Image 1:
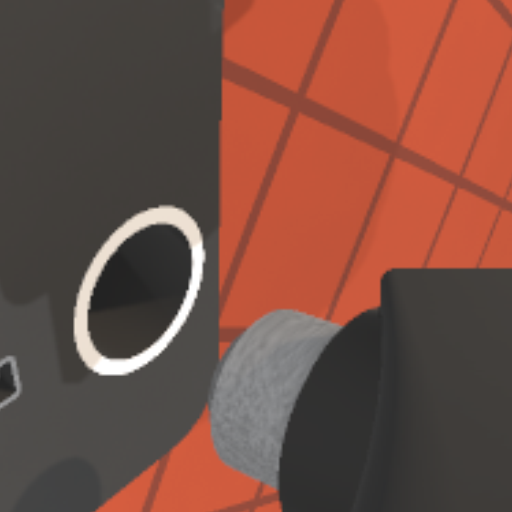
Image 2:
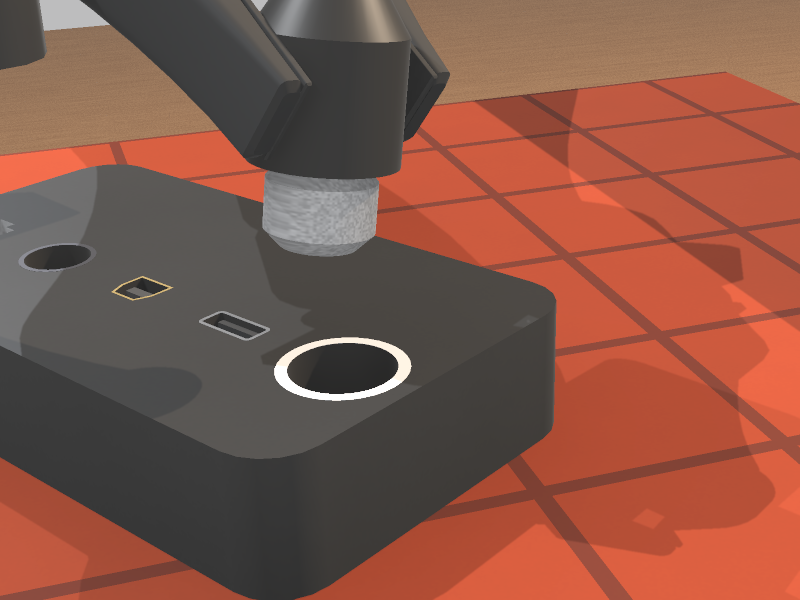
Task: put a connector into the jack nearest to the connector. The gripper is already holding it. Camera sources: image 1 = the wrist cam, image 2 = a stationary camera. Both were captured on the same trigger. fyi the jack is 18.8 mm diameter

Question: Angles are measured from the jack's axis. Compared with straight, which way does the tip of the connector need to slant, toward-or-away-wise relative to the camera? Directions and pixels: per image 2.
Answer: Away from the camera
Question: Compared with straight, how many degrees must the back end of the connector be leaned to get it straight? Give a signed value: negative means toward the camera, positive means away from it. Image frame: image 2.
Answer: -6.0°
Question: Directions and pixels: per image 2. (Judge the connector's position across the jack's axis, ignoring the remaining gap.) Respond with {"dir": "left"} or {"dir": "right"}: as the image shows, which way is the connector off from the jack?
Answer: {"dir": "left"}
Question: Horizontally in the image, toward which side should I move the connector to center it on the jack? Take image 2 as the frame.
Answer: The right.
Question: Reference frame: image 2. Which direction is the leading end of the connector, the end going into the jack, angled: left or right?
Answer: left
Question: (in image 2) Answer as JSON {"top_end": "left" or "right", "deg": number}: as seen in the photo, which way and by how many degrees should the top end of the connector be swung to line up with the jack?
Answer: {"top_end": "left", "deg": 6.7}
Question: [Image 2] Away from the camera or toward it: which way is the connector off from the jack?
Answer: away
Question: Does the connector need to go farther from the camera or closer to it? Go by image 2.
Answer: Closer to the camera, by 4 mm.
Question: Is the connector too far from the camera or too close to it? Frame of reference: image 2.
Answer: Too far from the camera, by 4 mm.
